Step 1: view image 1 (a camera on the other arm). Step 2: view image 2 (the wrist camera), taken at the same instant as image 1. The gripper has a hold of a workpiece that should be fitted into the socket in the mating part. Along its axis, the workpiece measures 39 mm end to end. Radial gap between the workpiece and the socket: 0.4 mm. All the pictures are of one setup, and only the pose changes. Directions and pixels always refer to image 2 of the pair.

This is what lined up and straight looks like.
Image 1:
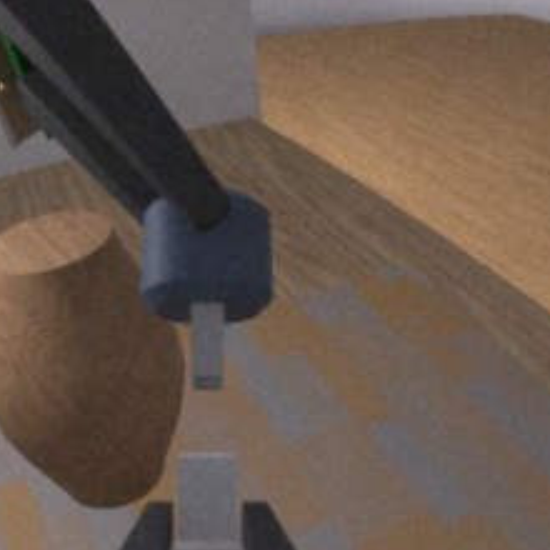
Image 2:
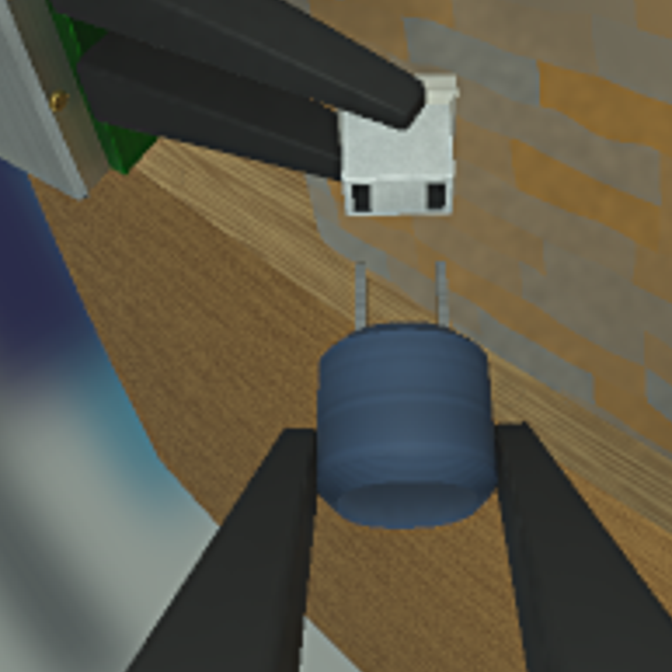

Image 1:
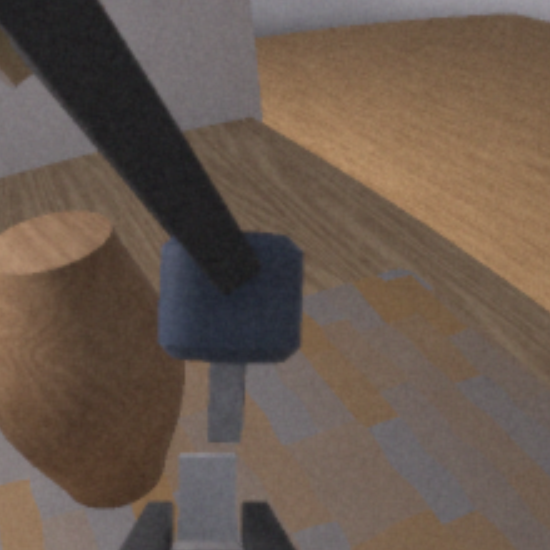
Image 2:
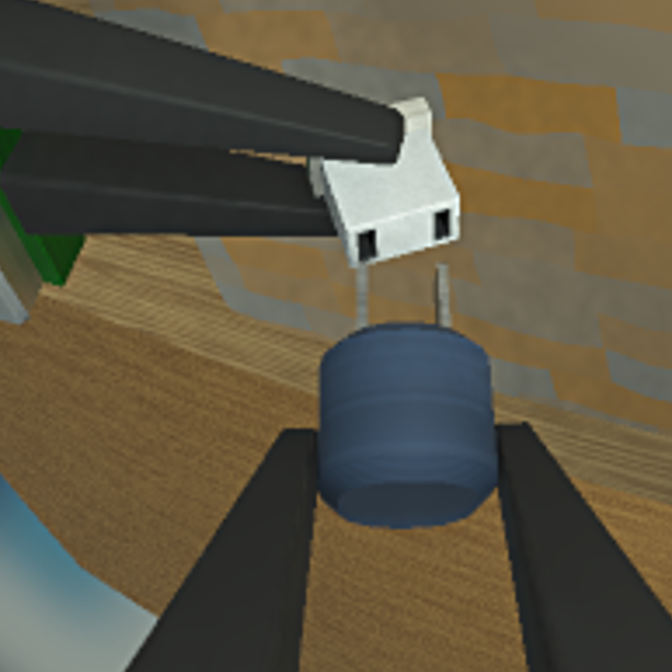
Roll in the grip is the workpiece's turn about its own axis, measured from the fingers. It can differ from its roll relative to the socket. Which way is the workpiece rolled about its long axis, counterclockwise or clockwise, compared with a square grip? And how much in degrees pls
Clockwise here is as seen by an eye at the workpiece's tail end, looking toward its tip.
Clockwise, 5 degrees

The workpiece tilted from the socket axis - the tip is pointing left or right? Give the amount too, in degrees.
Right, 17 degrees

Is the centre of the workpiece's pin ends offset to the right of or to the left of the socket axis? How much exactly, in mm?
Left, 3 mm

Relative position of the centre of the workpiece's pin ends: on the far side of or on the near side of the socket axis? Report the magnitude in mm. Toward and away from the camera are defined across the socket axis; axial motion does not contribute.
Far side, 3 mm
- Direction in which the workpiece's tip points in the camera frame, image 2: [-0.03, -0.80, 0.60]
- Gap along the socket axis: 4 mm

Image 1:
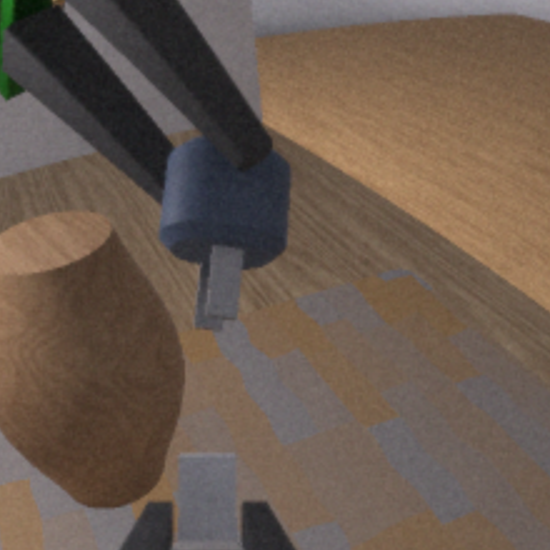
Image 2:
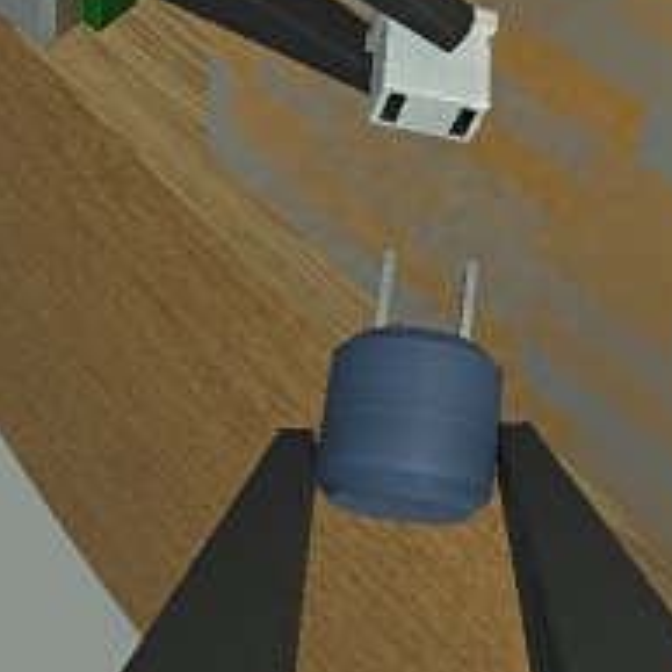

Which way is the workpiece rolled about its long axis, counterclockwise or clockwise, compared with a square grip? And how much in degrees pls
Clockwise, 3 degrees

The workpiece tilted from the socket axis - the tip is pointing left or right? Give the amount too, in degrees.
Right, 5 degrees

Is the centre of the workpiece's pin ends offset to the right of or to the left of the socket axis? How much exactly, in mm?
Right, 1 mm

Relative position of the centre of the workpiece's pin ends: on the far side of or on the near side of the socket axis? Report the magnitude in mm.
Far side, 2 mm
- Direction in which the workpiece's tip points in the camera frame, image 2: [0.12, -0.87, 0.48]
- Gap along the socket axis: 28 mm

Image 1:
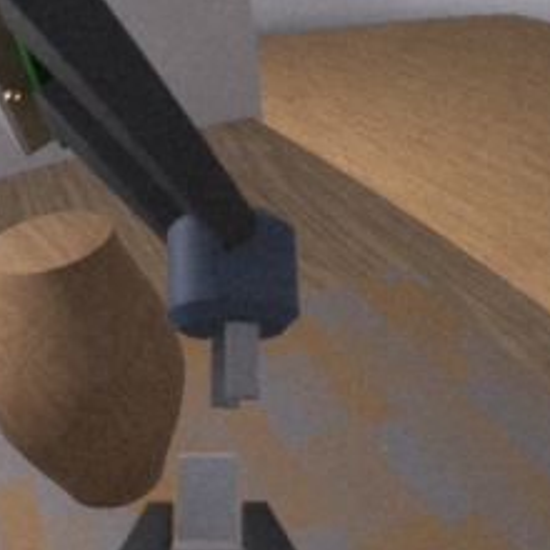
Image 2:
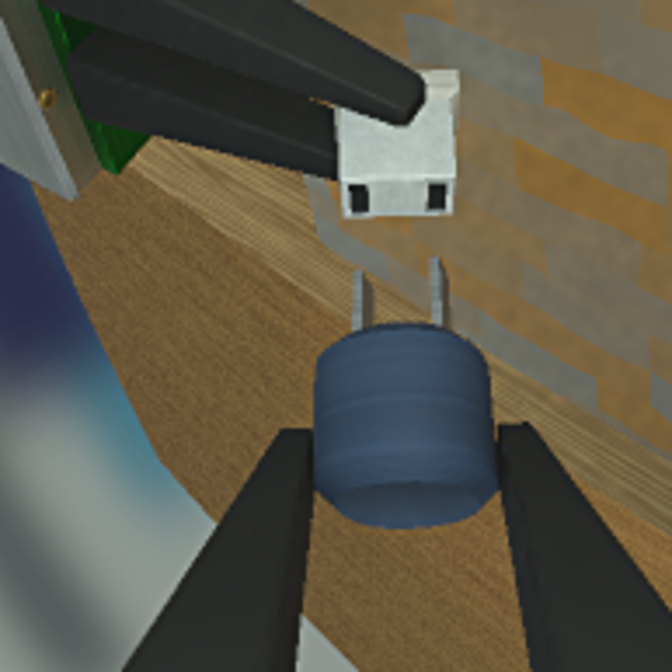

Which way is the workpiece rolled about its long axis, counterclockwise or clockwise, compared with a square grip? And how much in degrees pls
Counterclockwise, 15 degrees

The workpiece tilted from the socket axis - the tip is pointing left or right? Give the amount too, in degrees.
0 degrees

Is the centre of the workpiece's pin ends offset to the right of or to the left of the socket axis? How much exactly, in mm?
0 mm

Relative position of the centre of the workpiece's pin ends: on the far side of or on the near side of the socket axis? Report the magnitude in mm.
Far side, 5 mm
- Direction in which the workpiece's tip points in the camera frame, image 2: [-0.03, -0.80, 0.60]
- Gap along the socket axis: 11 mm

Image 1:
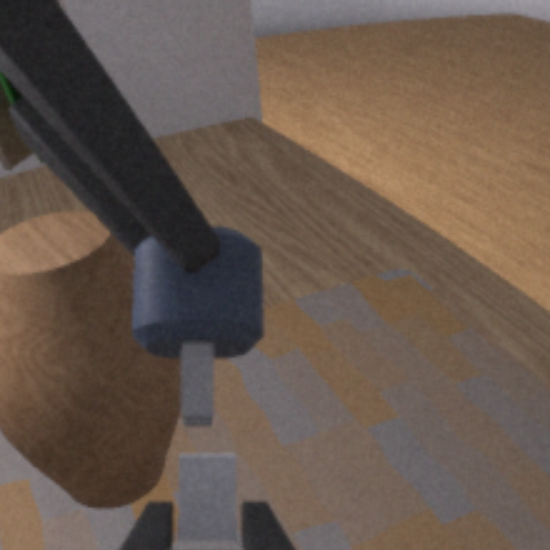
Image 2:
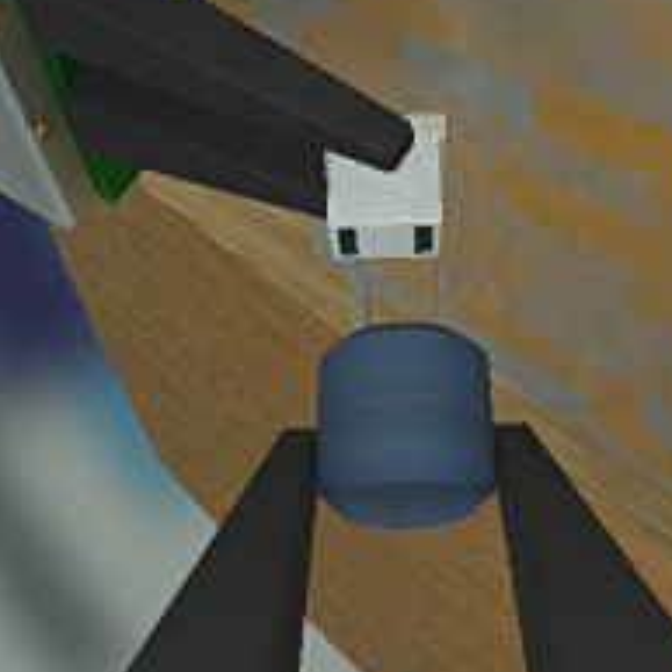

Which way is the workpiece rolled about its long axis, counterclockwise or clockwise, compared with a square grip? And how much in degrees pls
0 degrees

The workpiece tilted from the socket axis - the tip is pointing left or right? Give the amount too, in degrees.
0 degrees

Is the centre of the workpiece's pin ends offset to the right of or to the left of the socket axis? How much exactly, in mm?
Right, 2 mm

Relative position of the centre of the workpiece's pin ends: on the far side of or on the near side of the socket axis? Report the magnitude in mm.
Near side, 2 mm
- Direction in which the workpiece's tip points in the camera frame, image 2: [-0.03, -0.80, 0.60]
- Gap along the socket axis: 7 mm

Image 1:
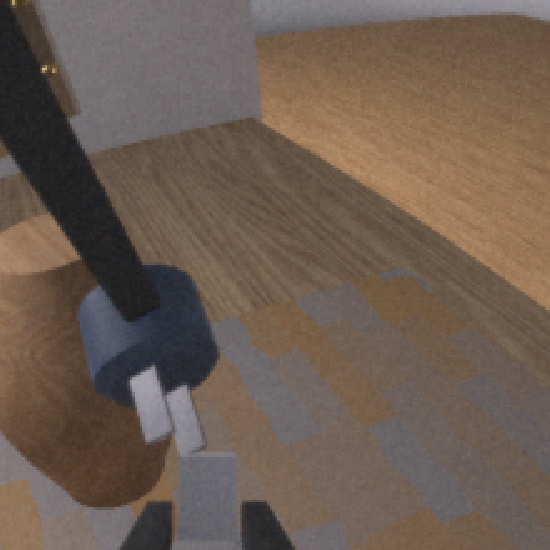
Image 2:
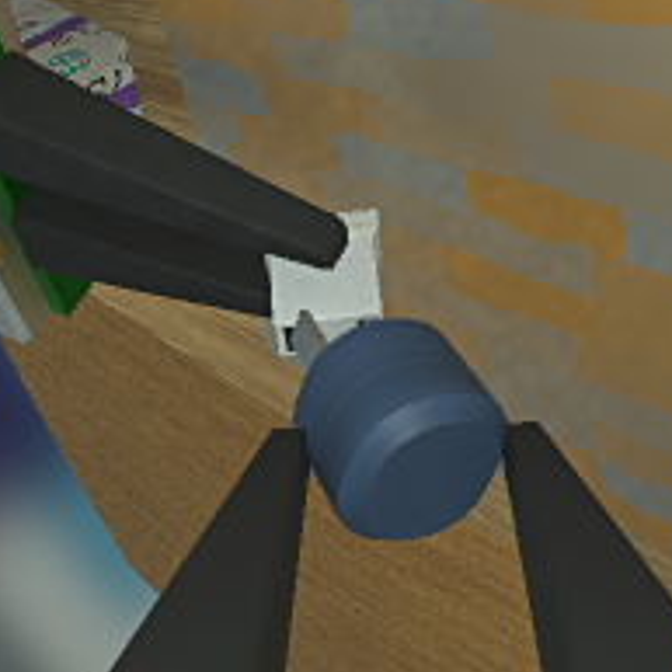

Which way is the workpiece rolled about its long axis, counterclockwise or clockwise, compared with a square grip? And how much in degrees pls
Clockwise, 23 degrees

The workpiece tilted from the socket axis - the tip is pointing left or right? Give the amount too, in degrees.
Left, 17 degrees

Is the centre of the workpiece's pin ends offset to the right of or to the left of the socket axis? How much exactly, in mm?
0 mm

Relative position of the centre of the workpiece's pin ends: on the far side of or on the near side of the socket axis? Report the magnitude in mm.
Near side, 6 mm
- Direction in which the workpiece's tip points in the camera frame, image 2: [-0.42, -0.45, 0.79]
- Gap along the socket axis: 2 mm
